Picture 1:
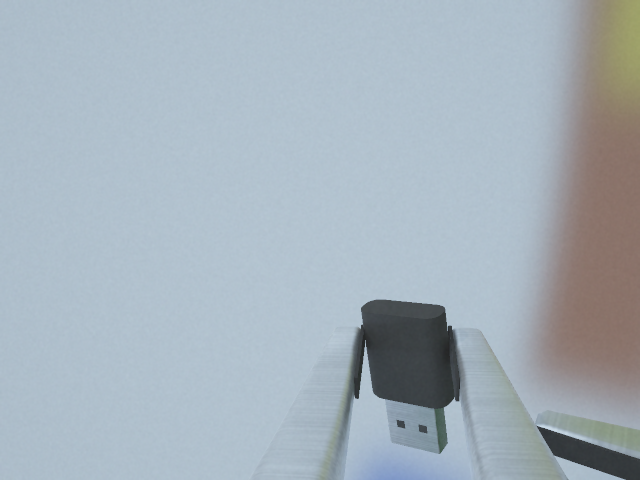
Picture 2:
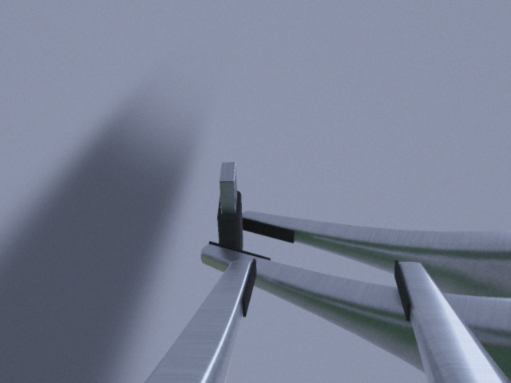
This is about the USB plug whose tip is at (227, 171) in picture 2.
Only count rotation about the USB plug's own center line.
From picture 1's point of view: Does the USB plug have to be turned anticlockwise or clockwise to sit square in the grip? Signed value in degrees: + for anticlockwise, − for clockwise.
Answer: 26
